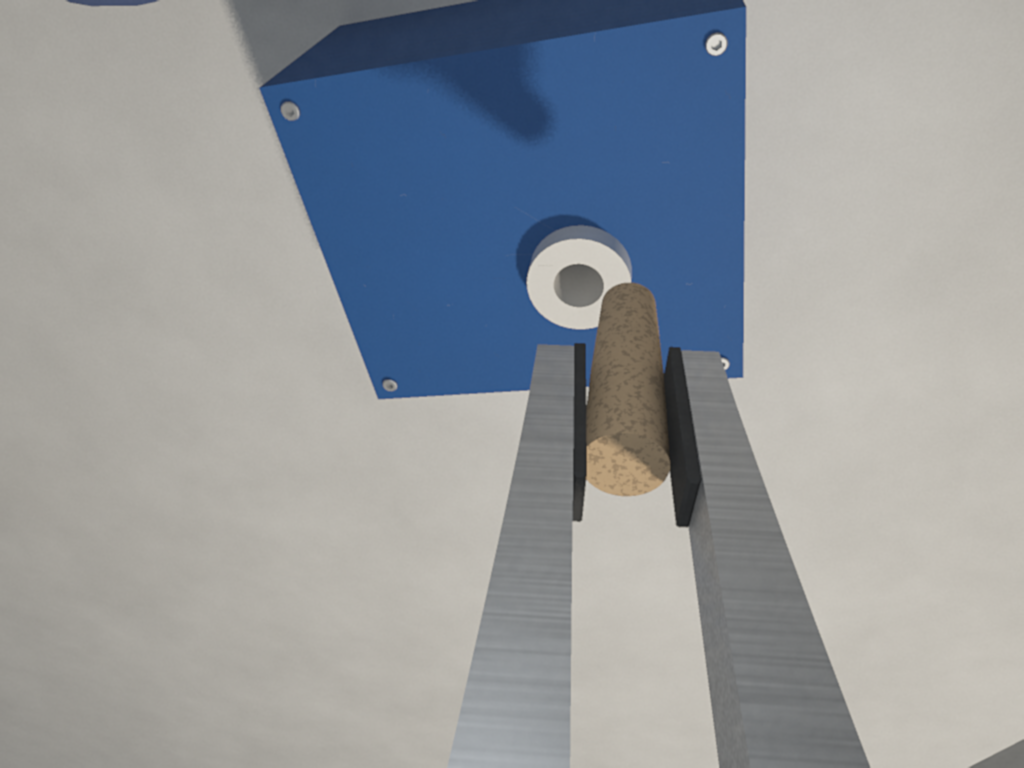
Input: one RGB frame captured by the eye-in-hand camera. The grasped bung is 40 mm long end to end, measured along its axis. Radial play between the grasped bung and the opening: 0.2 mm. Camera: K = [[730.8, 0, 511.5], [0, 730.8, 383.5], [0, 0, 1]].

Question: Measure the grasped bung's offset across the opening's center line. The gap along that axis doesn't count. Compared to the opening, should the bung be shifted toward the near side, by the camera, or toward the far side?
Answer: Toward the far side, 17.8 mm.
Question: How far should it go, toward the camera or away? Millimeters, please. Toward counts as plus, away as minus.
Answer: -17.8 mm
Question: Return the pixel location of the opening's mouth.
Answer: (578, 286)
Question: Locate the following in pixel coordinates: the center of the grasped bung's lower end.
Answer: (628, 305)
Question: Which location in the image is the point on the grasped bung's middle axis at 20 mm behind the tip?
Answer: (626, 374)
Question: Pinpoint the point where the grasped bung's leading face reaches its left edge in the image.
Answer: (601, 303)
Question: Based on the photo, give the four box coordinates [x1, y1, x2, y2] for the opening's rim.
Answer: [553, 263, 604, 307]
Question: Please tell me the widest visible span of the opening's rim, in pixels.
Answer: 51
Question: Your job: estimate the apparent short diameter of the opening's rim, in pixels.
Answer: 43
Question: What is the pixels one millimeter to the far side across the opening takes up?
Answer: 3.7
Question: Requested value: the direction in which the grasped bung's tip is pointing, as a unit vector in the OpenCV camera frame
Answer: [0.13, -0.62, 0.77]
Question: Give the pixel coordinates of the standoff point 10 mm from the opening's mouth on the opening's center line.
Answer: (575, 309)
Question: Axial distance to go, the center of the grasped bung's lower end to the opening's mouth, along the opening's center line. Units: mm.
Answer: 34.9 mm
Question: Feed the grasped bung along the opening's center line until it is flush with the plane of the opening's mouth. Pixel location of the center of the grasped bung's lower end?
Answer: (630, 217)
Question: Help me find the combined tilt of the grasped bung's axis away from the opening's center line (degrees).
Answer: 0
